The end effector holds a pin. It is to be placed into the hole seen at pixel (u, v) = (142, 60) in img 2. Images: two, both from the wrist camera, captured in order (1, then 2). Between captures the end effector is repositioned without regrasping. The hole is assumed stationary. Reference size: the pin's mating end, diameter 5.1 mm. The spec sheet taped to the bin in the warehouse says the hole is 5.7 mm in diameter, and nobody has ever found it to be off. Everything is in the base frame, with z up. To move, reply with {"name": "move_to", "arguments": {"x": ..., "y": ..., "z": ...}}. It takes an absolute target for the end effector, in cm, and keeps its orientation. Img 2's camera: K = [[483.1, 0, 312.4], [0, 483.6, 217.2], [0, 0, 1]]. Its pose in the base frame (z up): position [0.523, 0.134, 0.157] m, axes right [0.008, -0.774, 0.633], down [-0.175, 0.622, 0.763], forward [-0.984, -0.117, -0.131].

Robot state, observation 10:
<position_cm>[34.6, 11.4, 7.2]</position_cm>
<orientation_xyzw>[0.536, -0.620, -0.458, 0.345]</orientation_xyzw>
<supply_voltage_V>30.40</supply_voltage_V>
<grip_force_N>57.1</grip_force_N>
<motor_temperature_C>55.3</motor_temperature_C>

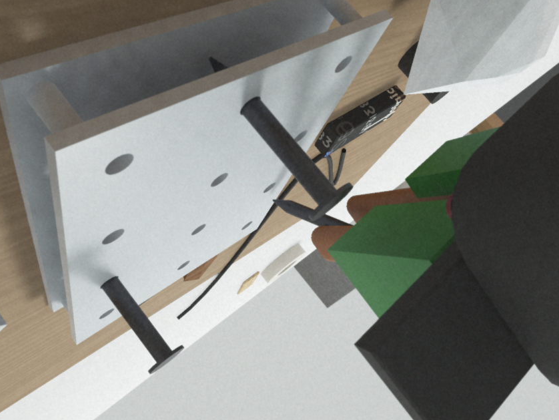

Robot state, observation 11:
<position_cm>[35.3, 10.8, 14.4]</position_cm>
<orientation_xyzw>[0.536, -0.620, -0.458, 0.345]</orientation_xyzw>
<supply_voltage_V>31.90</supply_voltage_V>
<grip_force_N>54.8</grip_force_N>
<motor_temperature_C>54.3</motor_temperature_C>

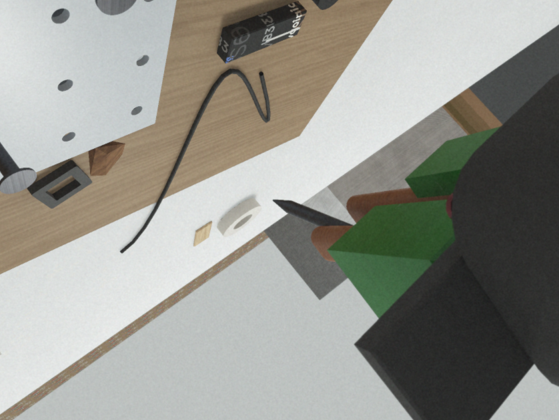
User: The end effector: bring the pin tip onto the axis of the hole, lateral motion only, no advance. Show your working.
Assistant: Now at [35.3, 10.8, 14.4]
Move by [0.4, 0.5, 0.0]
x: 35.3 + 0.4 = 35.7
y: 10.8 + 0.5 = 11.3
z: 14.4 + 0.0 = 14.4
Final answer: {"name": "move_to", "arguments": {"x": 35.7, "y": 11.3, "z": 14.4}}
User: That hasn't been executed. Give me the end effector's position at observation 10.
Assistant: [34.6, 11.4, 7.2]
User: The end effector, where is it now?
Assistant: [35.3, 10.8, 14.4]
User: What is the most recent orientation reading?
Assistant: [0.536, -0.620, -0.458, 0.345]
